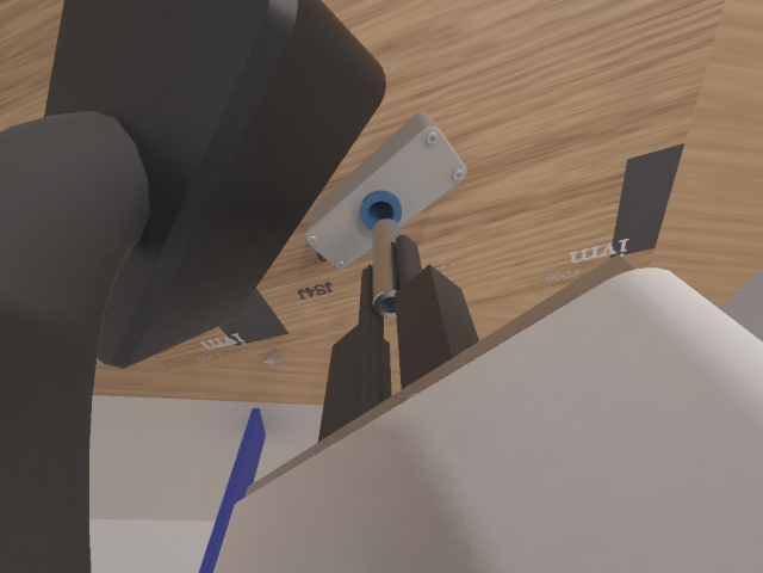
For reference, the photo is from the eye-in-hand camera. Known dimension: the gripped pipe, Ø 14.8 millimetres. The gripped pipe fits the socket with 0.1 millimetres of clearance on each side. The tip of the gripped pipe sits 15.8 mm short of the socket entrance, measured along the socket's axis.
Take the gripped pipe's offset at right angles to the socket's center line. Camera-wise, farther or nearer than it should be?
Farther
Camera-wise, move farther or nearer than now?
Nearer
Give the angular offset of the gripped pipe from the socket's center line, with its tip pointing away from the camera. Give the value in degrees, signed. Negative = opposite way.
-1
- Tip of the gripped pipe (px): (386, 231)
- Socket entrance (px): (380, 213)
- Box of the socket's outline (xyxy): [367, 201, 394, 225]
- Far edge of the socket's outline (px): (381, 225)
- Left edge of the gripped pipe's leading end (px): (372, 232)
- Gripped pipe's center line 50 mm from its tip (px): (391, 296)
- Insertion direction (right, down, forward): [-0.02, -0.60, 0.80]
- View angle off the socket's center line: 26°
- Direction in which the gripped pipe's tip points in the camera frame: [-0.01, -0.62, 0.79]
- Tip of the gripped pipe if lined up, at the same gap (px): (381, 227)
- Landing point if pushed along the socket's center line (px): (385, 217)
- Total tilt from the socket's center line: 1°
